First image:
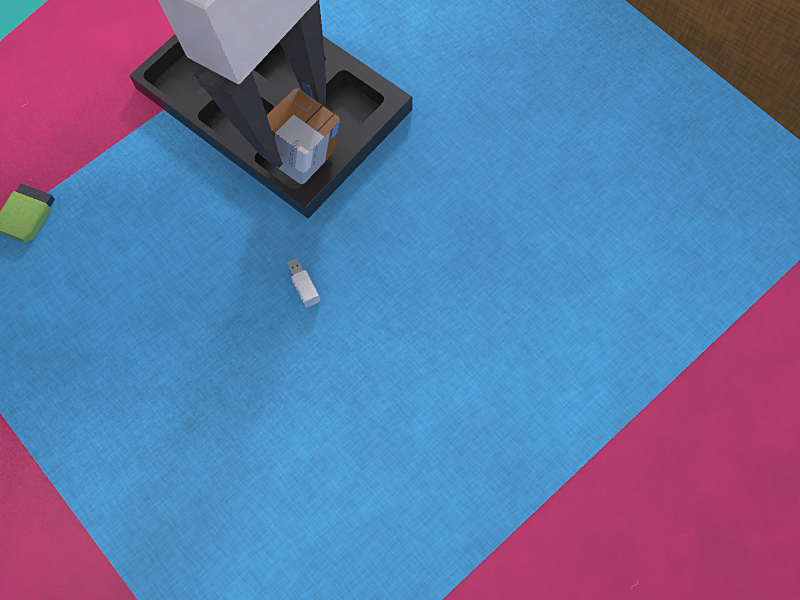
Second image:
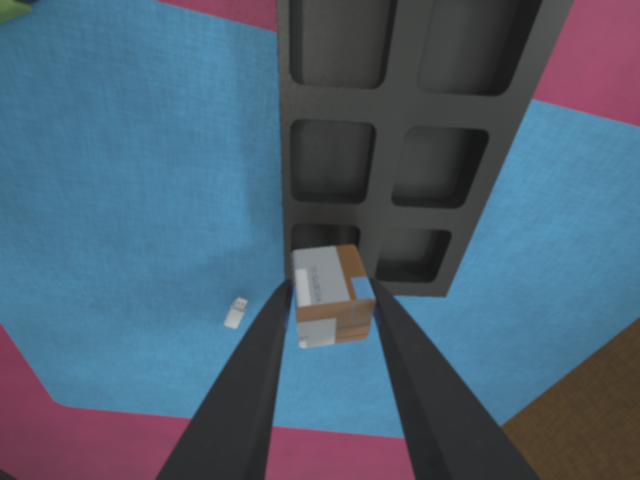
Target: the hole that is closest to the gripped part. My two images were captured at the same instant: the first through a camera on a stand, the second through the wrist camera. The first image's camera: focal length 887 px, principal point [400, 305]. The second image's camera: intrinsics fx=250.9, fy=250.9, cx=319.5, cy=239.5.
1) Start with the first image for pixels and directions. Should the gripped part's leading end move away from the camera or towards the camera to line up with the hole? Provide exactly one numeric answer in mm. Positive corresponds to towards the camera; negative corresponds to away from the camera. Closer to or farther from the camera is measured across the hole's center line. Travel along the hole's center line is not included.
-5.1
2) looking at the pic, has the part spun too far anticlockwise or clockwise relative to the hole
anticlockwise
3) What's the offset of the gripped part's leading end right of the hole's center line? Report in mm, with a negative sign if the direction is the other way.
3.3
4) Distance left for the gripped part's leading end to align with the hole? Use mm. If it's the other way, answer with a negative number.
3.3
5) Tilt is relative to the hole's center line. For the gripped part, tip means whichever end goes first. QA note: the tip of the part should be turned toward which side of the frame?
Right
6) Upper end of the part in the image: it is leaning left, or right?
right
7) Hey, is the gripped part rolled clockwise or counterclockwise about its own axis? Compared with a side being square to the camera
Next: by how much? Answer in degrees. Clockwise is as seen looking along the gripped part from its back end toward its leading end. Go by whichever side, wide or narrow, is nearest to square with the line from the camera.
clockwise, 32°
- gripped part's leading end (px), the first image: [297, 152]
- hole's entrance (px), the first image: [293, 154]
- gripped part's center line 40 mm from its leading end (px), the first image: [301, 121]
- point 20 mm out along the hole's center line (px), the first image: [289, 140]
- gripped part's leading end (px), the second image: [323, 270]
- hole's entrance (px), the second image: [324, 253]
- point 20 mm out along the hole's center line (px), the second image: [324, 272]
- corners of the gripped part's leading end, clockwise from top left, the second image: [290, 250], [356, 243], [351, 286], [295, 293]
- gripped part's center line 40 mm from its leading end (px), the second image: [335, 324]
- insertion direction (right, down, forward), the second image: [0.00, -0.53, 0.85]
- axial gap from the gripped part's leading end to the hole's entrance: 10.2 mm
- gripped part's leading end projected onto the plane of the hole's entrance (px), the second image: [323, 260]
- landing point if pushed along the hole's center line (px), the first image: [299, 159]
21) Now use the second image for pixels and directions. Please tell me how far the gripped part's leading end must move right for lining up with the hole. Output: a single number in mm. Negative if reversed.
0.7
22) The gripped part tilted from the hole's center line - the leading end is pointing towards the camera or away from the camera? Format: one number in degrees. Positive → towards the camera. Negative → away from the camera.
8
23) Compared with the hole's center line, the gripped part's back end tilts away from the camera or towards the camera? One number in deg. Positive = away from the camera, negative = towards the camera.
8
